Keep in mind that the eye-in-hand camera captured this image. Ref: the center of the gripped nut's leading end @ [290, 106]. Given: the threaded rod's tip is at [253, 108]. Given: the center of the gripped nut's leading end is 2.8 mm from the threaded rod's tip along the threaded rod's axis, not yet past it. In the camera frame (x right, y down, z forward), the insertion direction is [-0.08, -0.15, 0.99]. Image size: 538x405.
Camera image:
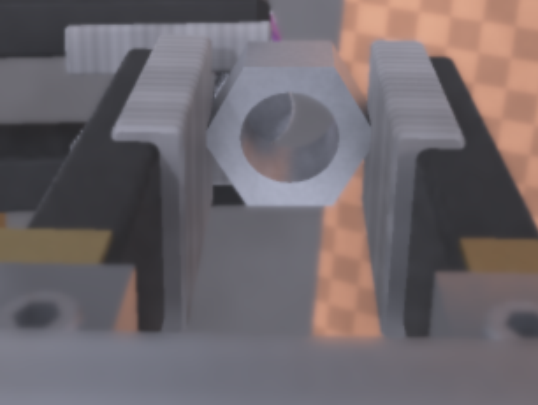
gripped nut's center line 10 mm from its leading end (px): [289, 137]
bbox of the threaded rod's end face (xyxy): [213, 68, 294, 148]
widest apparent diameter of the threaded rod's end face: 82 px
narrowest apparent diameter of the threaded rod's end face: 79 px
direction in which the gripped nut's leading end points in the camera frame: [-0.01, -0.32, 0.95]
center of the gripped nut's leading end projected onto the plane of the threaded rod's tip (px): [289, 101]
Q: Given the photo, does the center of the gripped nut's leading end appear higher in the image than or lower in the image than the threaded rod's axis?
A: higher
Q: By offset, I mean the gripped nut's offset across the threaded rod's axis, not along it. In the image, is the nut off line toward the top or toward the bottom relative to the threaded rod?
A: Toward the top
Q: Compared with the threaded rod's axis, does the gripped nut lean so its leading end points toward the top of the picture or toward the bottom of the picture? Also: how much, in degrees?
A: up, 10.2 degrees
